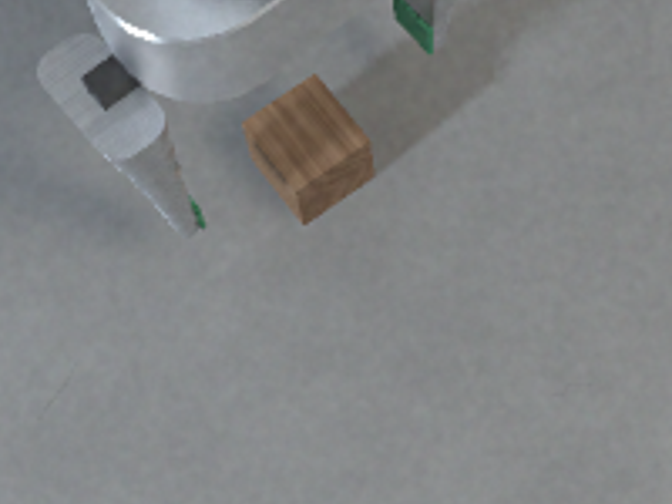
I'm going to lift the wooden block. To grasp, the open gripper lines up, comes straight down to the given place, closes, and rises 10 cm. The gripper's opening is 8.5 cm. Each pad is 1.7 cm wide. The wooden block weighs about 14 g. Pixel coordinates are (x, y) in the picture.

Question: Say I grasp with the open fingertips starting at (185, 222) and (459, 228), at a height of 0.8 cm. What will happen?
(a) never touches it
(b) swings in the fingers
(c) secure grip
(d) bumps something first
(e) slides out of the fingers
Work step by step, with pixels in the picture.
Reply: Way in: clear.
The fingers overlap it by 2.1 cm from their tips.
They meet a corner or a slope.
That's too steep for friction to hold.
Answer: e
